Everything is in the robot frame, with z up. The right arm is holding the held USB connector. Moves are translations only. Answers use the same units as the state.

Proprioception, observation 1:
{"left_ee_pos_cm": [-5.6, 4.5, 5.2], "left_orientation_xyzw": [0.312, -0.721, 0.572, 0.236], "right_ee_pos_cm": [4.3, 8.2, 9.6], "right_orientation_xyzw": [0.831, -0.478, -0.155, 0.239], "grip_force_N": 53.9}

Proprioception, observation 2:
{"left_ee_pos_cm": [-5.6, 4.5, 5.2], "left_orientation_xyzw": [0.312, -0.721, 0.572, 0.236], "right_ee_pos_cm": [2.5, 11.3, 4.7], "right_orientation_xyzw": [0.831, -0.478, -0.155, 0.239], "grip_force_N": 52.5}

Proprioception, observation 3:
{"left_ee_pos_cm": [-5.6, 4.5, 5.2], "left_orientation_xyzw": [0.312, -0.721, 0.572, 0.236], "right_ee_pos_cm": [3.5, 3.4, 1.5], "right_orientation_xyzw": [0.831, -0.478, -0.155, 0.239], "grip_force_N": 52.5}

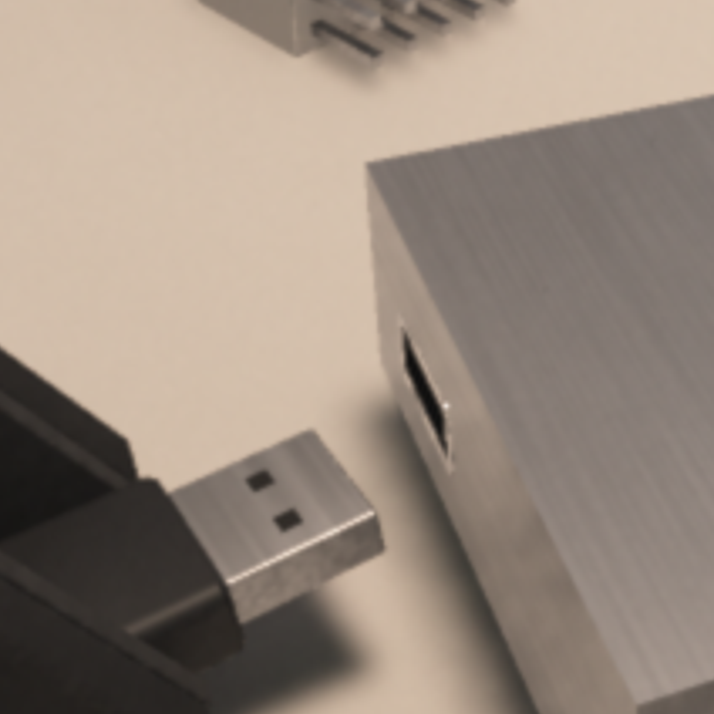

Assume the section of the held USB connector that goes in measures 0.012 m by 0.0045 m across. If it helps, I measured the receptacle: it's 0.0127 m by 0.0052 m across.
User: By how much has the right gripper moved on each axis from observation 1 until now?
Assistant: [-0.8, -4.8, -8.1]

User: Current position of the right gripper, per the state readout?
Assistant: [3.5, 3.4, 1.5]

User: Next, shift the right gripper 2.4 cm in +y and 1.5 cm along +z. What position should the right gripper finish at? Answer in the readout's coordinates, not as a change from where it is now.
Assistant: [3.5, 5.8, 3.0]
